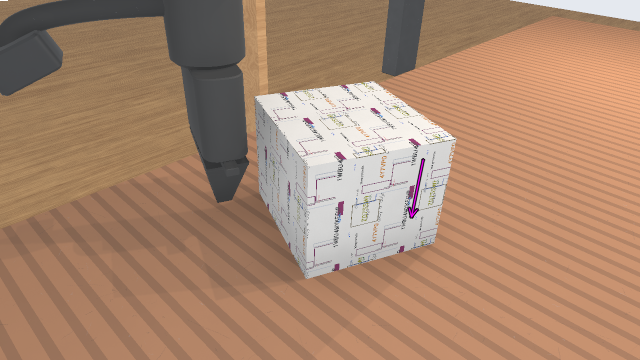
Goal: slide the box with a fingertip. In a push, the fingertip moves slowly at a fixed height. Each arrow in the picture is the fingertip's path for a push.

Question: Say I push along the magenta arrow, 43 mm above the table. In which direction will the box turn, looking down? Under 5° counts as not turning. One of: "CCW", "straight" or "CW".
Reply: CW
